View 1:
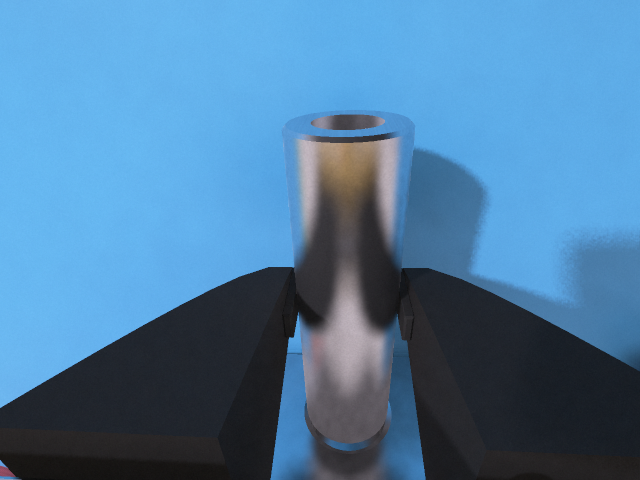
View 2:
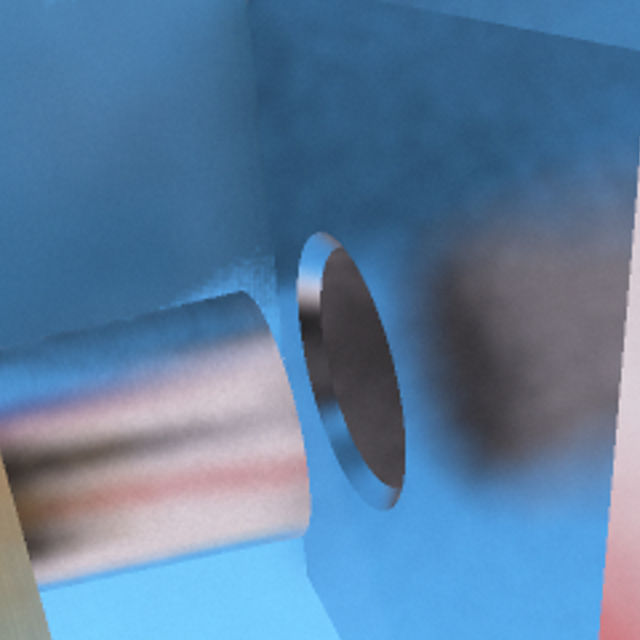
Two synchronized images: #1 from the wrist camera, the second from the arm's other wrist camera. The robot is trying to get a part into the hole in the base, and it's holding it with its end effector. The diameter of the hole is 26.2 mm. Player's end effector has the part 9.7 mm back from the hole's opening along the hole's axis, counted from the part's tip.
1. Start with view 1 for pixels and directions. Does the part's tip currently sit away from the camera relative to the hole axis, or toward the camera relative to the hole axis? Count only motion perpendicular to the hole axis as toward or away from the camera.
Toward
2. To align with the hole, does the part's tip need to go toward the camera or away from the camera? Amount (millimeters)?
Away, 4.4 mm
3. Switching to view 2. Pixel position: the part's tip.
[267, 413]
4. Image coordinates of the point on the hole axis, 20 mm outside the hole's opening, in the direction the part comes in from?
[160, 413]
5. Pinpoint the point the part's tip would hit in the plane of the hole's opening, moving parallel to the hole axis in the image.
[360, 392]
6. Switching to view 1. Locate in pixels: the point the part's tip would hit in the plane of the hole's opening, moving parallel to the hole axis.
[346, 420]
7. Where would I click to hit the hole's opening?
[347, 409]
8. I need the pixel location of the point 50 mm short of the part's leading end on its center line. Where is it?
[347, 278]
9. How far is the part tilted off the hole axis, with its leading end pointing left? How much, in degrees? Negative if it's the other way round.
0
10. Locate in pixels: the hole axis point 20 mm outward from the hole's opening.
[347, 370]
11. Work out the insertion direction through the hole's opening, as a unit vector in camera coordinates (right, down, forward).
[0.04, 0.86, 0.50]
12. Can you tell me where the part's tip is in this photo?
[346, 403]
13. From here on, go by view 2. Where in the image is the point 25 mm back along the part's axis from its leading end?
[31, 466]
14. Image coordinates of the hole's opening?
[345, 372]
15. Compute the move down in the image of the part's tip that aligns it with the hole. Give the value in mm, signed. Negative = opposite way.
-2.4
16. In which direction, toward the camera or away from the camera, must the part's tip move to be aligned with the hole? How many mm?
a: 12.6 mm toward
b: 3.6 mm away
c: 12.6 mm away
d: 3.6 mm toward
b
